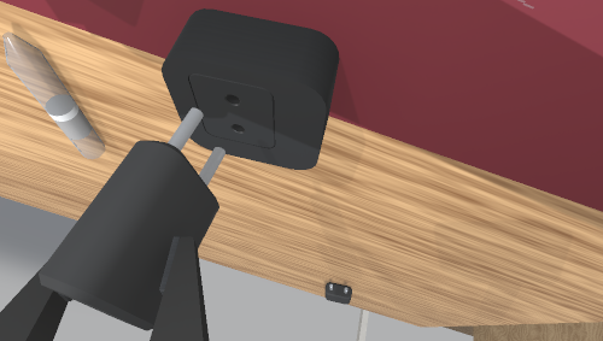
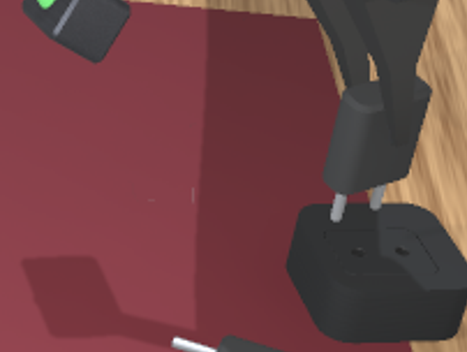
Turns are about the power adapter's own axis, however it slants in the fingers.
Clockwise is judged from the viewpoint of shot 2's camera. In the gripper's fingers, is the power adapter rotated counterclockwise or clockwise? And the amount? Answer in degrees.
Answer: 13.2° counterclockwise

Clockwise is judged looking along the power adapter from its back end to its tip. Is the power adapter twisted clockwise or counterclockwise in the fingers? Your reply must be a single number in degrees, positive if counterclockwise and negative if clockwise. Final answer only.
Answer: 13.2

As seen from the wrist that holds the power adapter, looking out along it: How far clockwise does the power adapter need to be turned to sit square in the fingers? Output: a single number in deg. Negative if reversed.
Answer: 13.2

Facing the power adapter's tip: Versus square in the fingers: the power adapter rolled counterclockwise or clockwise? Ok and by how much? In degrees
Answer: 13.2° clockwise
